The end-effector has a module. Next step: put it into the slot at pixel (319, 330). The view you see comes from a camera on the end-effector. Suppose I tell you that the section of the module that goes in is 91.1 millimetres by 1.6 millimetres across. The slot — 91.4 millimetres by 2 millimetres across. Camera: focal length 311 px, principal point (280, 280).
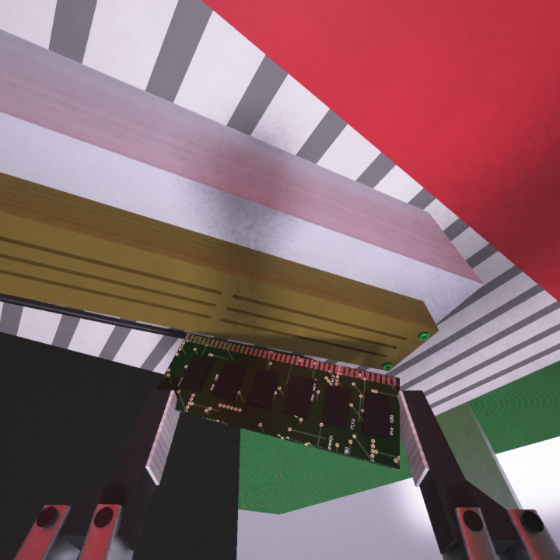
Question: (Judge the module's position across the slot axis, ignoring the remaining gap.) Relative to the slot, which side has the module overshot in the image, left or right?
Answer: Left
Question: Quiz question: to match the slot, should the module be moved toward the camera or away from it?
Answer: Away from it
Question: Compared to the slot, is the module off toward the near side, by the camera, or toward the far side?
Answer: Toward the near side, 8 mm.
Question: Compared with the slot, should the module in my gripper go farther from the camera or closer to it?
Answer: It should go farther from the camera.
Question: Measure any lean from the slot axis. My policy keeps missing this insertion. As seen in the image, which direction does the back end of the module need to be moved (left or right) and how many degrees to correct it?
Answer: Right, 18.5 degrees
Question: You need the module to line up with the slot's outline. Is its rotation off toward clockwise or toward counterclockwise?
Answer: It's off toward counterclockwise.
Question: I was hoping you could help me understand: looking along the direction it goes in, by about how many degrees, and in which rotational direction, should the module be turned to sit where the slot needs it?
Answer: 26.3° clockwise
